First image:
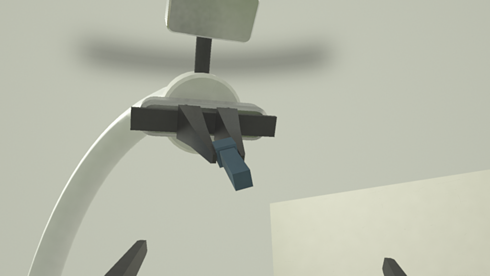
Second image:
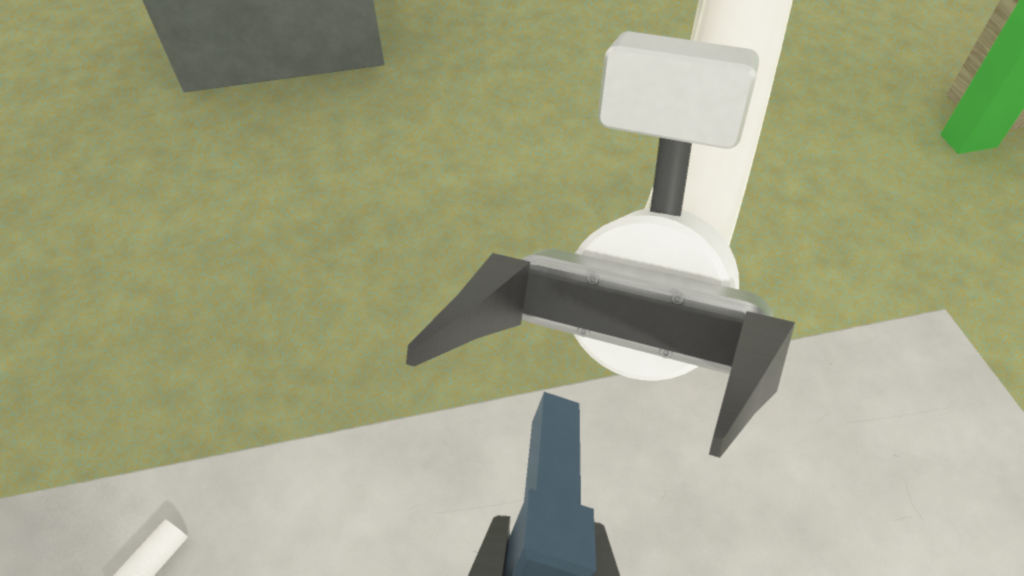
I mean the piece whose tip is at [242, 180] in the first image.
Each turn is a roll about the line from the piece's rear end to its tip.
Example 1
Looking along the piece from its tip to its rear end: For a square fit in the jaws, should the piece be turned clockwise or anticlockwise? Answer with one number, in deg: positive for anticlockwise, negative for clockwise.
-17
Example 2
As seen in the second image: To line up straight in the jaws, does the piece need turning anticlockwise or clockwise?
Anticlockwise
